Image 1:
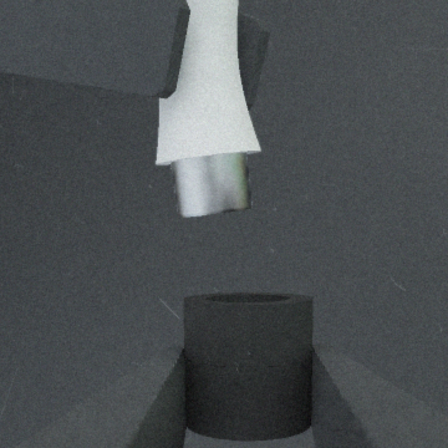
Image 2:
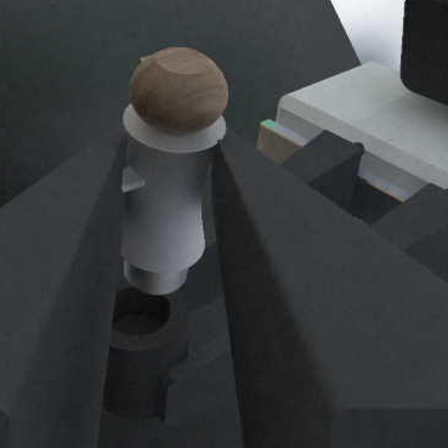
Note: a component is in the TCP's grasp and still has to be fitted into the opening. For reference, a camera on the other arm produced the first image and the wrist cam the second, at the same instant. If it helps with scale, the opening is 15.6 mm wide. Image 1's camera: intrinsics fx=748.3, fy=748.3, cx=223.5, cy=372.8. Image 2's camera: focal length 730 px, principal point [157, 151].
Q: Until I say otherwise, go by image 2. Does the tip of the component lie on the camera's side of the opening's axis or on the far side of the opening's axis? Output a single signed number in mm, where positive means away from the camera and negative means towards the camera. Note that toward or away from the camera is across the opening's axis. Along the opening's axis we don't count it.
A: -4
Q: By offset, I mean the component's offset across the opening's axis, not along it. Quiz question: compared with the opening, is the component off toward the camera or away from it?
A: Toward it
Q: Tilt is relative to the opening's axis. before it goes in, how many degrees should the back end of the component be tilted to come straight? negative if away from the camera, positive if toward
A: -4°
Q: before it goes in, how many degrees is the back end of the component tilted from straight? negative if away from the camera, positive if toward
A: +4°
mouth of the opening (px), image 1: [248, 298]
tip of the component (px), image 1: [215, 213]
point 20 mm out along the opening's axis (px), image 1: [247, 187]
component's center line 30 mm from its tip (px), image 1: [193, 35]
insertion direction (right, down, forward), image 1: [0.01, 0.98, 0.20]
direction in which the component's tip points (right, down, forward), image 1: [0.12, 0.97, 0.23]
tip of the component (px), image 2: [155, 271]
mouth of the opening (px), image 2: [137, 310]
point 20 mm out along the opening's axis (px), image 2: [134, 244]
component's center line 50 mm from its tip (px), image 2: [181, 71]
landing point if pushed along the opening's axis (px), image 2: [156, 322]
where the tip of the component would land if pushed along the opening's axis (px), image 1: [216, 298]
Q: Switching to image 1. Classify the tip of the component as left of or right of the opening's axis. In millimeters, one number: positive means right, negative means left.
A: -6
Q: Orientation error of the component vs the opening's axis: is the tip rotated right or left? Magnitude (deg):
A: right, 7 deg
